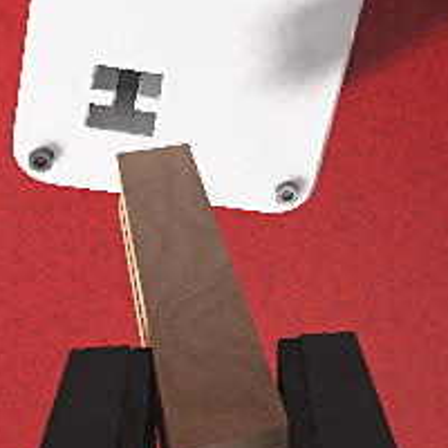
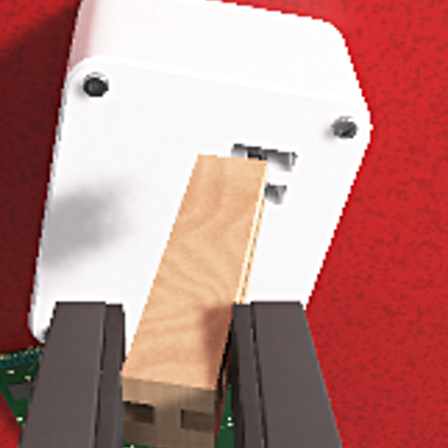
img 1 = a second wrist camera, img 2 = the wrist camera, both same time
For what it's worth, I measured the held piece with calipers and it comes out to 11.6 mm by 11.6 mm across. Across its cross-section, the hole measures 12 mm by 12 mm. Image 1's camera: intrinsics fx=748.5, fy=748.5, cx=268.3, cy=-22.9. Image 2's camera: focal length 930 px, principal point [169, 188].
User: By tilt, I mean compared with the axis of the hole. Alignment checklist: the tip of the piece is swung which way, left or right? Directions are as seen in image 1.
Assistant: left

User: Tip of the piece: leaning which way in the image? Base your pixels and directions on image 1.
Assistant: Left

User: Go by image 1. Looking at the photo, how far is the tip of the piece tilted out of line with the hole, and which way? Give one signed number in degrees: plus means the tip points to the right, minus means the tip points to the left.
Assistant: -12°

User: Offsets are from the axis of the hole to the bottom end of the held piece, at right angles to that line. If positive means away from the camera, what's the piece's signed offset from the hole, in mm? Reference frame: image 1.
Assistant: +6.2 mm

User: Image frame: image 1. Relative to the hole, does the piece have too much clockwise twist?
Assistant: No.

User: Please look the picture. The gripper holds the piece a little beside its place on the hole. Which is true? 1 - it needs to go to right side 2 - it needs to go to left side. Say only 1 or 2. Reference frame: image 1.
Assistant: 2

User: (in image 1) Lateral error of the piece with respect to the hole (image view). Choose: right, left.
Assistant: Right

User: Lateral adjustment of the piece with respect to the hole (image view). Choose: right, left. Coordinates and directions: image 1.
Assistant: Left
